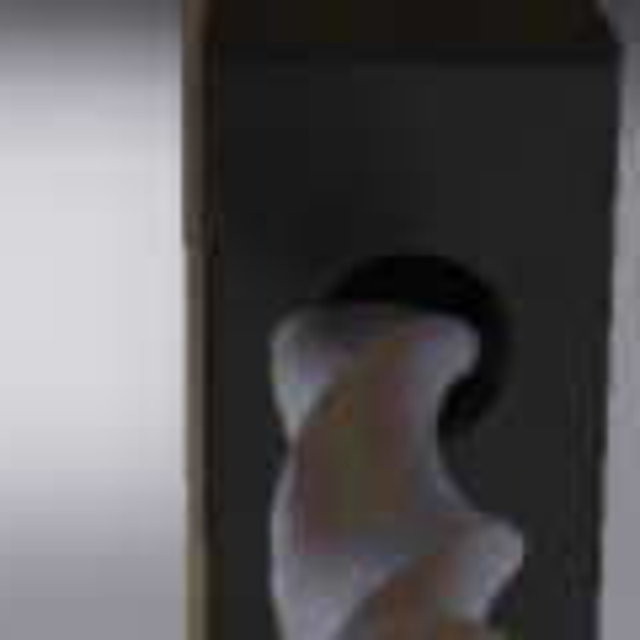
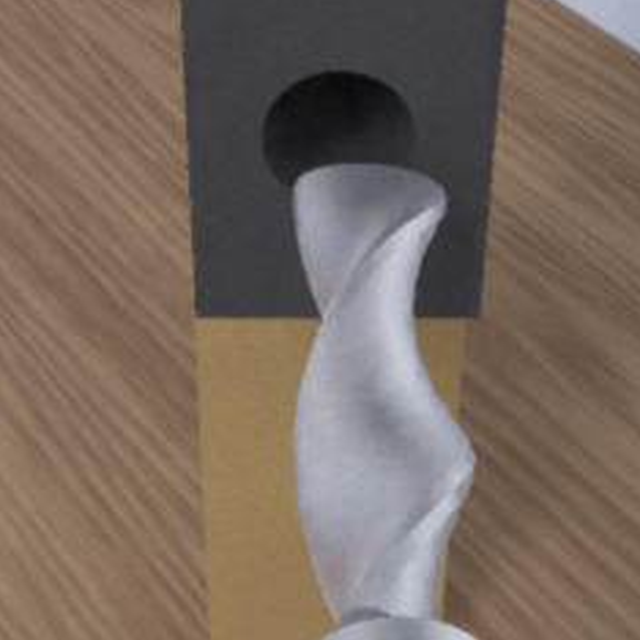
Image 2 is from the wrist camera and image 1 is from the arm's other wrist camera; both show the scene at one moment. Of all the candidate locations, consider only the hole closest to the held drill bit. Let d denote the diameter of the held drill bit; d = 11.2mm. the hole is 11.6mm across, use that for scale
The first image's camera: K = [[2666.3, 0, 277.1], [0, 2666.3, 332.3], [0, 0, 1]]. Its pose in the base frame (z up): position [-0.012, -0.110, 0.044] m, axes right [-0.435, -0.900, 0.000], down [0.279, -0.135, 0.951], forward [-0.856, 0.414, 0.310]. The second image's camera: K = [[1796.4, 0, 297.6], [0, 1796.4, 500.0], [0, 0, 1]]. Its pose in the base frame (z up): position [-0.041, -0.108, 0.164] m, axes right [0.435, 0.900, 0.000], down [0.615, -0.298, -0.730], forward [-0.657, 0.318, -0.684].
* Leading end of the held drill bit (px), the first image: (374, 347)
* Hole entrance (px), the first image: (411, 350)
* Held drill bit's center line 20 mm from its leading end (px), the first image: (388, 480)
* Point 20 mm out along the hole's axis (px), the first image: (430, 478)
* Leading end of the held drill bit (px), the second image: (370, 192)
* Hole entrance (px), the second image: (338, 139)
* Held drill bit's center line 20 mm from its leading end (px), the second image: (378, 364)
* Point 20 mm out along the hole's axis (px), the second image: (343, 301)
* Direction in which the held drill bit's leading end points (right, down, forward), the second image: [0.00, -0.68, 0.73]
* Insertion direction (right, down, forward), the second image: [0.00, -0.68, 0.73]
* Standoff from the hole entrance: 4.5 mm
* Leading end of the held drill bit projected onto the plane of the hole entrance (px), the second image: (368, 159)
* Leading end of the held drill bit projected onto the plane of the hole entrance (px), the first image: (371, 322)
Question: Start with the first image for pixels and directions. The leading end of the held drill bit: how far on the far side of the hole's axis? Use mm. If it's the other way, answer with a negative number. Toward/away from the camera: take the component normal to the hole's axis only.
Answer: -2.0
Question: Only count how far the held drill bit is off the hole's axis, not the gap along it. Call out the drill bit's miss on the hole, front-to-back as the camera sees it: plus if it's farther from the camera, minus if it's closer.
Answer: -2.0 mm
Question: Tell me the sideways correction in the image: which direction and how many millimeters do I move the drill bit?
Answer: Right, 2.0 mm
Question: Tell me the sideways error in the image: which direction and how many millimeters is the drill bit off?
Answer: Left, 2.0 mm
